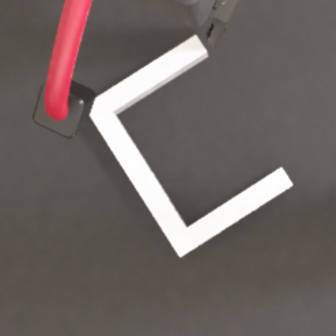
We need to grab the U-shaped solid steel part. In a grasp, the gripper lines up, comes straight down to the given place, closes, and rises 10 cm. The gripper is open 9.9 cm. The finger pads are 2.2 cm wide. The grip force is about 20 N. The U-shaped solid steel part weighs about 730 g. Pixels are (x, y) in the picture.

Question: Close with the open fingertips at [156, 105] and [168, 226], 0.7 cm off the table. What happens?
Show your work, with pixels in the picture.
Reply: Way in: a finger hits the U-shaped solid steel part at [180, 226].
Answer: A finger hits the U-shaped solid steel part on the way in.
